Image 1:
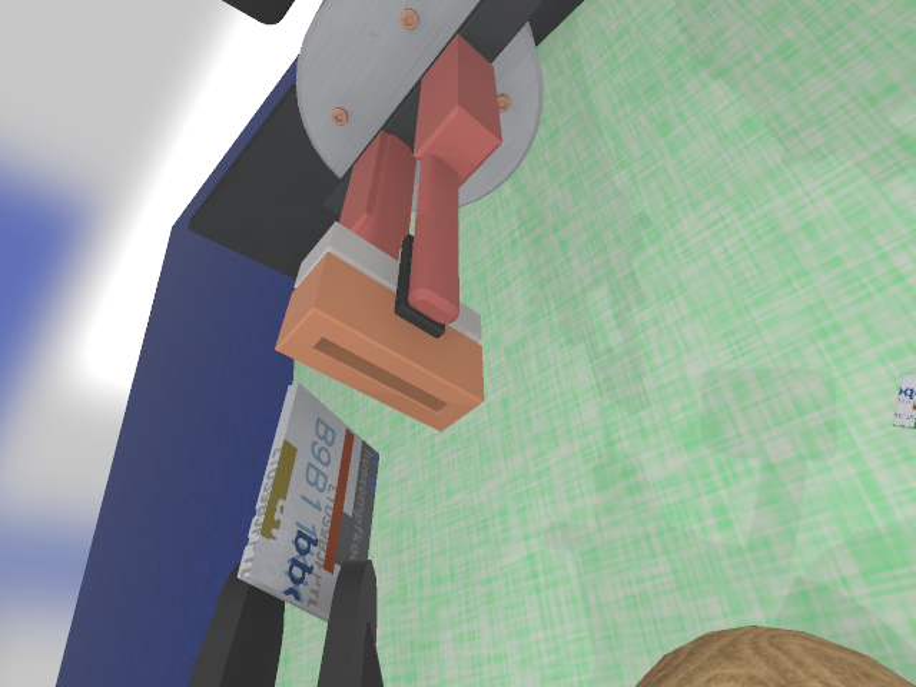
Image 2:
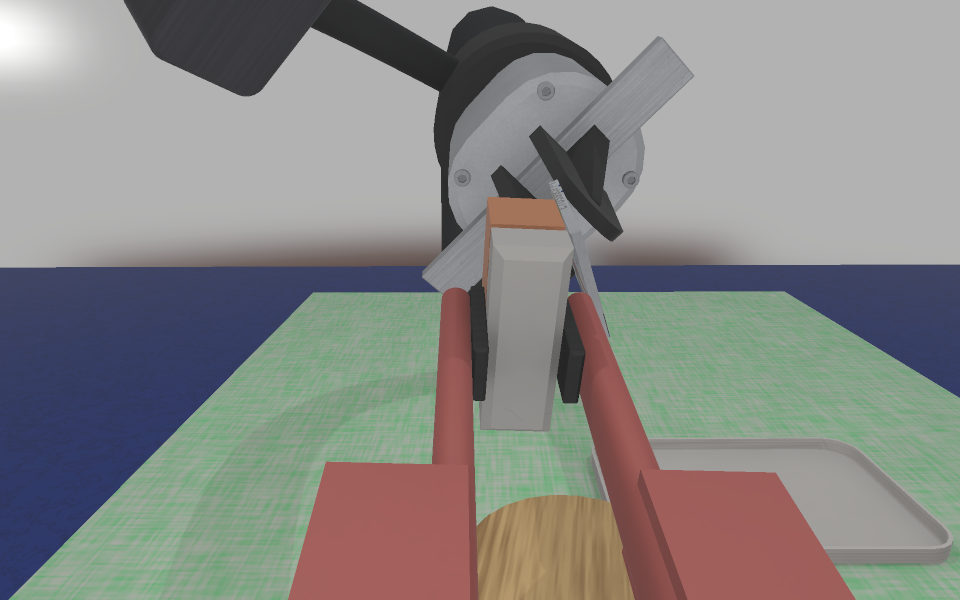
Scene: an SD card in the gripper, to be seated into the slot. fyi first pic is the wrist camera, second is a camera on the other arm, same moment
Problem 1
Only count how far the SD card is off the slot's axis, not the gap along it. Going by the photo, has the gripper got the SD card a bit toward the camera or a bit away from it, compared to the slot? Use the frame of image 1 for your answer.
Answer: A bit away from the camera, 13.3 mm.
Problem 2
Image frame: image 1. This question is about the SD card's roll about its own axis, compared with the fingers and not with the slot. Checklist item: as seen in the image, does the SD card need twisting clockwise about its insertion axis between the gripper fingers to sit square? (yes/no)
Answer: Yes
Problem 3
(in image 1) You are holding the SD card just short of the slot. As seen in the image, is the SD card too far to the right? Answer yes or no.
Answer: No
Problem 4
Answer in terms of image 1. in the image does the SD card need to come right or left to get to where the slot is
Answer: right
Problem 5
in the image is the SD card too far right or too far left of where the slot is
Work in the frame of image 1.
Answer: too far left
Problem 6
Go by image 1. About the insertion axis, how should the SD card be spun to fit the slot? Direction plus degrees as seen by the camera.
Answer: CCW 22°
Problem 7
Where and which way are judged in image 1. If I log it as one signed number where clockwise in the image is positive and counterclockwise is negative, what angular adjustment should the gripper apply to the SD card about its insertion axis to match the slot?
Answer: -22°
